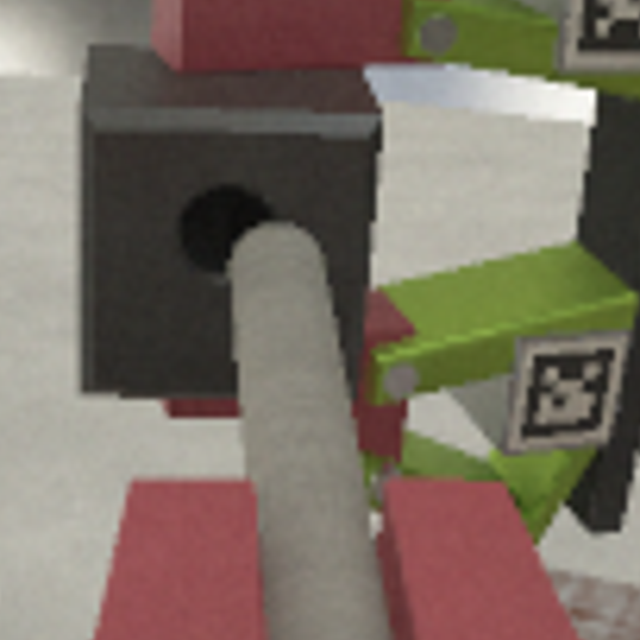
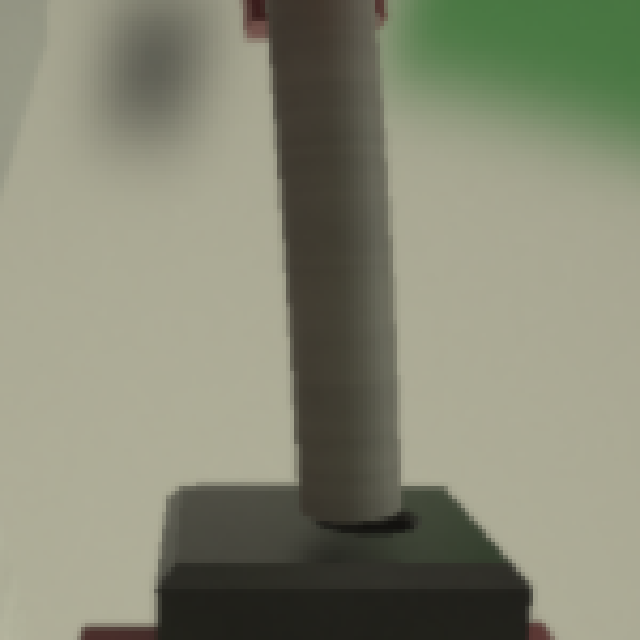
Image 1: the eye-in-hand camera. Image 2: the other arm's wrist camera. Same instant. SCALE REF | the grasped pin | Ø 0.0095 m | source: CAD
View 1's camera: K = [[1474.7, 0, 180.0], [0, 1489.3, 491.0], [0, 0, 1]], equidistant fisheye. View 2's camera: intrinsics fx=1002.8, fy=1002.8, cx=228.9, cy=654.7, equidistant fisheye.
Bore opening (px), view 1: (228, 235)
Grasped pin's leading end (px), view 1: (276, 266)
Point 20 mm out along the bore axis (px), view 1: (238, 320)
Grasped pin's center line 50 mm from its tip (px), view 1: (318, 588)
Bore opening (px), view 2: (365, 518)
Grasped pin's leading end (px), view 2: (350, 507)
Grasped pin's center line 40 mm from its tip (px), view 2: (325, 70)
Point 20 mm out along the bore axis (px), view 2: (372, 315)
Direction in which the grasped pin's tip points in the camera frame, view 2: [0.07, 0.91, 0.40]
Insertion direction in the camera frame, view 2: [0.00, 0.92, 0.40]
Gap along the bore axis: 2 mm
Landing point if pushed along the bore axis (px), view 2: (349, 533)
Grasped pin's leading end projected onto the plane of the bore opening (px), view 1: (274, 256)
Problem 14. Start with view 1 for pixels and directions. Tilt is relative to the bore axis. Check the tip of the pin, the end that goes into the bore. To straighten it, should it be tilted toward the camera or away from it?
Away from it
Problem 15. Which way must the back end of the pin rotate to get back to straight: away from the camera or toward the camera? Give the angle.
Toward the camera, 4°
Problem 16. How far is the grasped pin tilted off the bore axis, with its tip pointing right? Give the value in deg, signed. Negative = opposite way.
1
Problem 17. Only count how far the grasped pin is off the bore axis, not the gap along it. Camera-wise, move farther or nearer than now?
Nearer
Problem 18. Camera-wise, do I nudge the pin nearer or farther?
nearer
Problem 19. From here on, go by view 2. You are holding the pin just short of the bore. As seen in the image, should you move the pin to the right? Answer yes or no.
Yes
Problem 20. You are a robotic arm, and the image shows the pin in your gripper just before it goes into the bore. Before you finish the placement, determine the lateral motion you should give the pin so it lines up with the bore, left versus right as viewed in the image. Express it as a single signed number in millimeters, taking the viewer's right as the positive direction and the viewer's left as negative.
+1 mm
